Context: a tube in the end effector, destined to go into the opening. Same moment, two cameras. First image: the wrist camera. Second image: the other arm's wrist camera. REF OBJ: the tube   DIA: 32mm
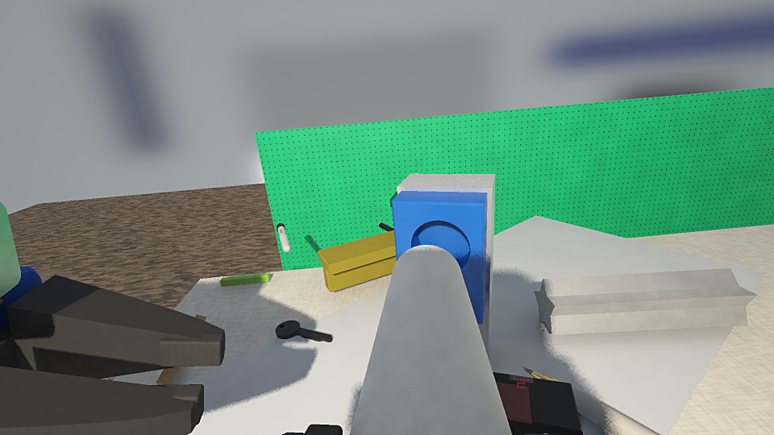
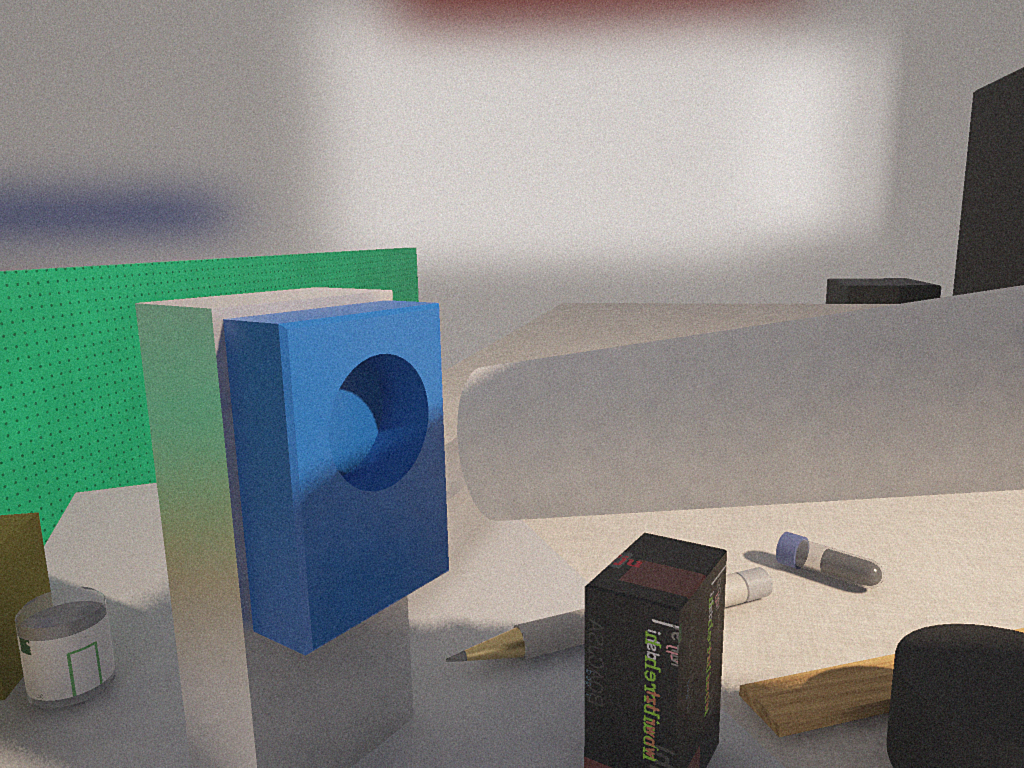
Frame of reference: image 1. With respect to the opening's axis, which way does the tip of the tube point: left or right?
left
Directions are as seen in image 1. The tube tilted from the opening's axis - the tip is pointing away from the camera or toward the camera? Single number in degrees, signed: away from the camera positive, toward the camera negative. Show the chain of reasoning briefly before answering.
Tip at (426, 278)
50 mm back along its center line: (427, 332)
If it were straight, that would be at (393, 354)
The difference has a component of 29.7 px toward the camera
At about 2.28 px/mm, that's 29.7 / 2.28 = 13.0 mm
Its back end leans asin(13.0 / 50) = 15° that way, so its tip points away from the camera
Answer: 15
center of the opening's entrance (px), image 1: (439, 248)
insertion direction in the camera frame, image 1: [0.32, -0.36, 0.88]
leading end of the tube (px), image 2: (493, 442)
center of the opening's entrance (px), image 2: (382, 422)
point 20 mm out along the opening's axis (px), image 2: (448, 434)
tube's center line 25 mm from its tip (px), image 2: (609, 430)
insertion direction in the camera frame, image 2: [-0.82, -0.10, 0.56]
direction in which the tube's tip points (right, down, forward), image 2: [-0.91, 0.13, 0.39]
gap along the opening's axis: 32.0 mm
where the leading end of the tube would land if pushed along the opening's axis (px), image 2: (382, 422)
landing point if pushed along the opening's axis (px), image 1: (439, 248)
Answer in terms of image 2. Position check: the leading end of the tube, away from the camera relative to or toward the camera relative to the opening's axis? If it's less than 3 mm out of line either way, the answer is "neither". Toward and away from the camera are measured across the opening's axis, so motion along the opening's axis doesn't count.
neither
